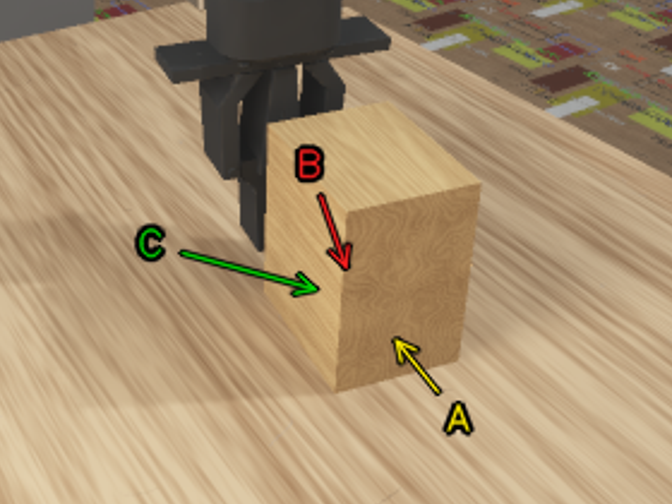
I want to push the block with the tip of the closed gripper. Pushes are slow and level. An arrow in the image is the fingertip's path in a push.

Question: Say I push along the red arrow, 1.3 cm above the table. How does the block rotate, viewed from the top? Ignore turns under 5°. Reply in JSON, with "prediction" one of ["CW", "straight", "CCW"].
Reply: {"prediction": "straight"}

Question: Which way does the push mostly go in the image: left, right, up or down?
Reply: down
